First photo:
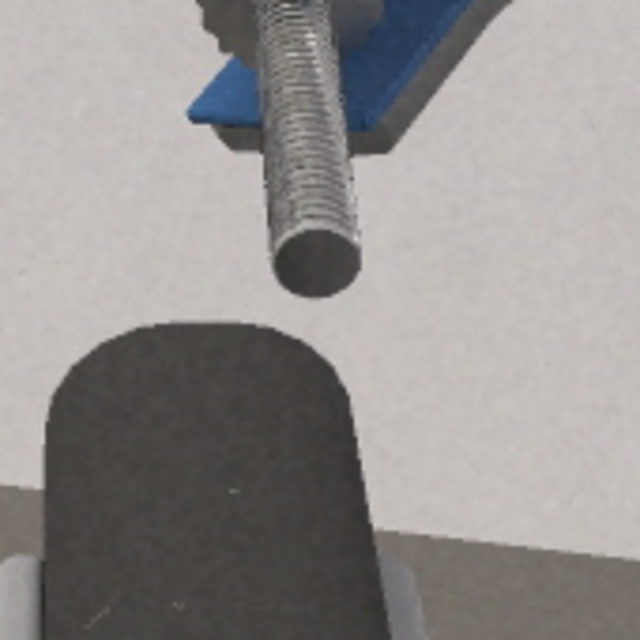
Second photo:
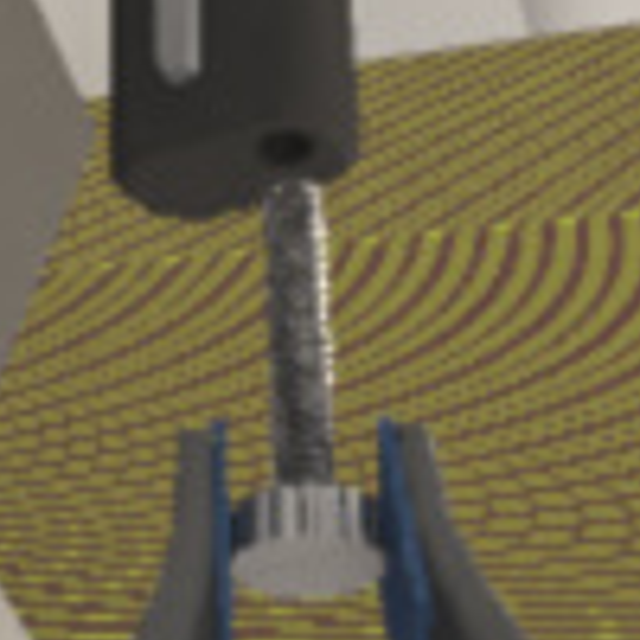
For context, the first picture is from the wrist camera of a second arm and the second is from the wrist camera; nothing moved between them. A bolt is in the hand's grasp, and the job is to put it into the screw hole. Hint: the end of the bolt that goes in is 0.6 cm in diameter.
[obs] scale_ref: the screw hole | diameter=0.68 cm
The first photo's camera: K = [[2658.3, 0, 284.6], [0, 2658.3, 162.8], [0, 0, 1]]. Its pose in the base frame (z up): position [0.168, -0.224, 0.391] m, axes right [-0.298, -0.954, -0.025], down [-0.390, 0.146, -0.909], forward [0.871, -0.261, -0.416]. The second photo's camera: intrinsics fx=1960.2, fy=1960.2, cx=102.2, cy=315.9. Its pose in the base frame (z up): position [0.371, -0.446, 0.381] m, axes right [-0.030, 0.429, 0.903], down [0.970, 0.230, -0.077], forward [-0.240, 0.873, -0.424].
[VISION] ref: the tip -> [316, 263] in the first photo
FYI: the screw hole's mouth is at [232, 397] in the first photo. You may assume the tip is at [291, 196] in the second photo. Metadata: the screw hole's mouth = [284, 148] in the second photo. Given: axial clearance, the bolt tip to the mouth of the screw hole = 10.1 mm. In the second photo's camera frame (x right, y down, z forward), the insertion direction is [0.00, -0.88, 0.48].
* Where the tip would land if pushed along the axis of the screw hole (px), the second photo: [287, 113]
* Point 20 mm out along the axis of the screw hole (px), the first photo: [212, 217]
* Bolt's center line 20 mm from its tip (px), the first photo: [301, 100]

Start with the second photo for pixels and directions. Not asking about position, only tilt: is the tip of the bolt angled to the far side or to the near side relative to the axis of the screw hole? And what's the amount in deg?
2° to the far side

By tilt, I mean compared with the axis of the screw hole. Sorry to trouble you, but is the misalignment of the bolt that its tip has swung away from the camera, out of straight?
Yes
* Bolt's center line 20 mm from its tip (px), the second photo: [298, 370]
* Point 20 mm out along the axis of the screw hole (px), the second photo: [291, 314]

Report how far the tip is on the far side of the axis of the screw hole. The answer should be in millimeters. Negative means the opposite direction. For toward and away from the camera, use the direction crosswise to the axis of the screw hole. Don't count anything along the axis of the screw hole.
-6.6

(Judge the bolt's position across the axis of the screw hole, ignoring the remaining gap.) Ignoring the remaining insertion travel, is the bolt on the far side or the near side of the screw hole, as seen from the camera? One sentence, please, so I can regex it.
It is on the near side.
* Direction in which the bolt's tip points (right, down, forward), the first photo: [0.04, 0.54, -0.84]
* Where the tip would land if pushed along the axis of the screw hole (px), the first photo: [332, 357]

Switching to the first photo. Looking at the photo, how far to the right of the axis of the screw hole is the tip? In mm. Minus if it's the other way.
6.3
